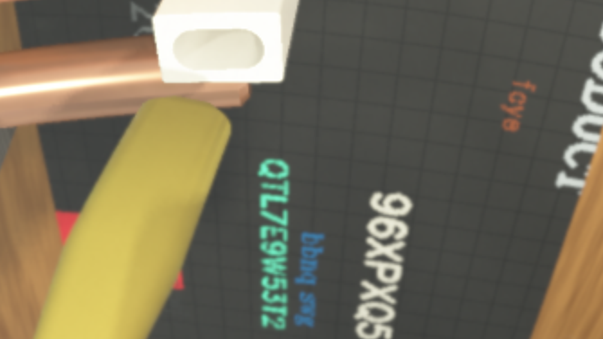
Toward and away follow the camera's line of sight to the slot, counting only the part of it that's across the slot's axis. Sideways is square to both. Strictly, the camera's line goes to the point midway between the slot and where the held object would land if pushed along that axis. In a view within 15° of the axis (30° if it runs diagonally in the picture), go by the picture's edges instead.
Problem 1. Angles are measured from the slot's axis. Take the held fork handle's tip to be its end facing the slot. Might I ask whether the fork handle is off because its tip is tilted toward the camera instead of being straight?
No

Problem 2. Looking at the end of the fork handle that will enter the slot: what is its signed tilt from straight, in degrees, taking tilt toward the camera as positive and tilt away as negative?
-6°

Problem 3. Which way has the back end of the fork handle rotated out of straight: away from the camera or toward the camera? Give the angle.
Toward the camera, 6°

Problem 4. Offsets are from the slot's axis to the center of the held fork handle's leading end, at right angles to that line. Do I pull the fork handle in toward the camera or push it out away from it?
Pull it in toward the camera, 1.4 mm.

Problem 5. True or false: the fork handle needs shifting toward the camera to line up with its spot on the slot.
True

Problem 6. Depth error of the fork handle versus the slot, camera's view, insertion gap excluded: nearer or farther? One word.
farther

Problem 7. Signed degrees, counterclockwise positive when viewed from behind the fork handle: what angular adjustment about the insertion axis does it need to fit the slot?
+13

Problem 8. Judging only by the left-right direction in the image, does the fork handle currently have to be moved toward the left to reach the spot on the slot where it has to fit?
No

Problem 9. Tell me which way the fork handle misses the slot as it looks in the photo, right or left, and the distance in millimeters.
Left, 1.2 millimeters

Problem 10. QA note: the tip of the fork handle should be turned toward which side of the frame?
Left

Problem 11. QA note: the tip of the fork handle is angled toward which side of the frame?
Right

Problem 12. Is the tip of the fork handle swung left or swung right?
It's swung right.
